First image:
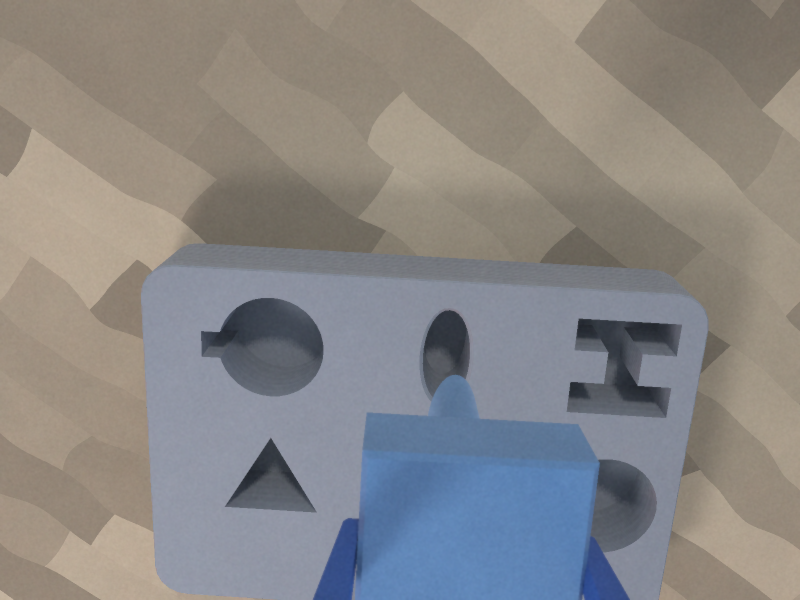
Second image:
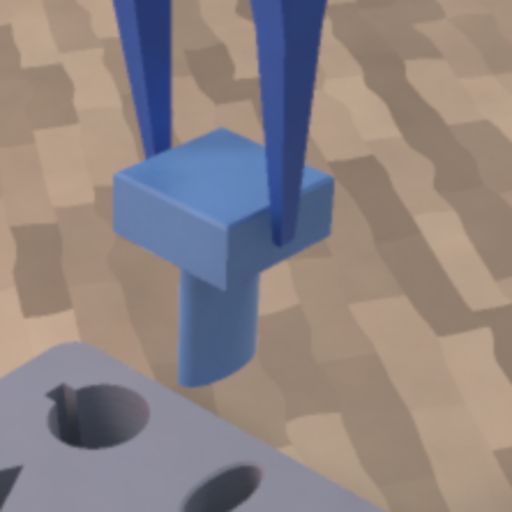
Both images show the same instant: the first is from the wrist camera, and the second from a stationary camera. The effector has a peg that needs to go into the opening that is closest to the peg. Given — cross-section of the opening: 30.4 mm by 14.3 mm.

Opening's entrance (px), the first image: [446, 358]
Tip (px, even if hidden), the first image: [451, 427]
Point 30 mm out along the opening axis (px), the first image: [449, 401]
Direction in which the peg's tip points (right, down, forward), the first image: [0.00, -0.24, 0.97]
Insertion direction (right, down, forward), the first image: [0.03, -0.31, 0.95]
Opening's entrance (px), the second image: [222, 490]
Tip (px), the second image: [217, 367]
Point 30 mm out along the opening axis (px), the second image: [219, 410]
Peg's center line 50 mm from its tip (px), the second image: [223, 209]
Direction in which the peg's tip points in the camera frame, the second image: [-0.04, 0.86, 0.51]
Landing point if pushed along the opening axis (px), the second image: [223, 491]
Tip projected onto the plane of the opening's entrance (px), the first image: [446, 358]
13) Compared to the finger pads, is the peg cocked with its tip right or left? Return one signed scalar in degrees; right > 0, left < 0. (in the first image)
-1
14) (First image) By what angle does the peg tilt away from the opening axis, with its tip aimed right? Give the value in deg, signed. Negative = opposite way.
-2
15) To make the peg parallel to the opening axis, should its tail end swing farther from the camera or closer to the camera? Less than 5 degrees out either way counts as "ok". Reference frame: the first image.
ok
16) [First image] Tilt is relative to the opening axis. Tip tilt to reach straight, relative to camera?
4° toward the camera.
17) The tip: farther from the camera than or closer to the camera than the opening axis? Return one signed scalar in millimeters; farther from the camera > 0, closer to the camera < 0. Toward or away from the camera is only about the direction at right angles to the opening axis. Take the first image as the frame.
0
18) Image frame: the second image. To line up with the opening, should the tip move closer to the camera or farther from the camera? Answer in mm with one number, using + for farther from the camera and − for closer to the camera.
0
